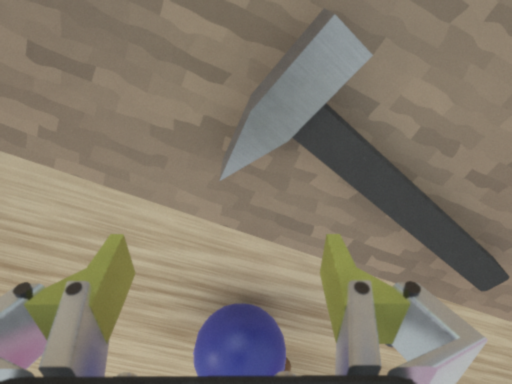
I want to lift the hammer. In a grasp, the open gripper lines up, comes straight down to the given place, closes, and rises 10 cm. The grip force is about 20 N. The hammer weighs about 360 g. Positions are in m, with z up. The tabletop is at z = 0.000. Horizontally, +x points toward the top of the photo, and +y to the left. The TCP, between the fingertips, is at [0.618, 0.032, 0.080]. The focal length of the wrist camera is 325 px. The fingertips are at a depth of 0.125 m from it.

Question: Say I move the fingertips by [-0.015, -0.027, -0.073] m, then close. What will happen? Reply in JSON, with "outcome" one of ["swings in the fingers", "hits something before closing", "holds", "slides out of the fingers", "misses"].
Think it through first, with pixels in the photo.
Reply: Open fingertips: [219, 183] and [343, 183]
Their height above the table: 0.007 m
Way in: a finger hits the hammer at [357, 190].
Answer: {"outcome": "hits something before closing"}

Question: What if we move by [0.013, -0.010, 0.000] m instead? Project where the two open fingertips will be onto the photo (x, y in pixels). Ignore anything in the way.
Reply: [149, 228] and [354, 228]

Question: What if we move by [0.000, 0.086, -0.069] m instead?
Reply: [14, 165] and [147, 165]
